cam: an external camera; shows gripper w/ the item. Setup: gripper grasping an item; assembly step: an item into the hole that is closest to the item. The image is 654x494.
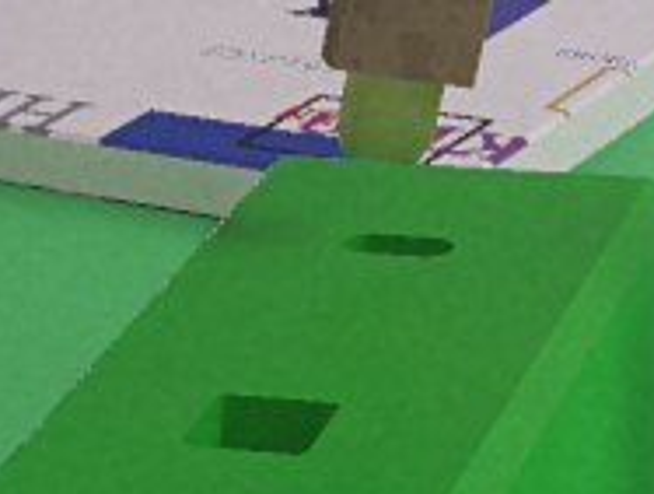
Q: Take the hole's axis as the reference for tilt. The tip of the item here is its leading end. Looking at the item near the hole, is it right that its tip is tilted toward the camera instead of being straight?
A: Yes

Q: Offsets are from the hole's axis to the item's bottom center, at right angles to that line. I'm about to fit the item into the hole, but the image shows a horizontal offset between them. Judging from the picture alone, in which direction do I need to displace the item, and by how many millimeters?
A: Right, 1.0 mm.

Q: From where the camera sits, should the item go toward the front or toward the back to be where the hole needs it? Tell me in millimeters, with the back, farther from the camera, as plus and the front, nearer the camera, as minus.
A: -1.4 mm

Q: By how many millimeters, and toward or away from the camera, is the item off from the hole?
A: 1.4 mm away from the camera.

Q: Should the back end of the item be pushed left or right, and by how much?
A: Left, 13°
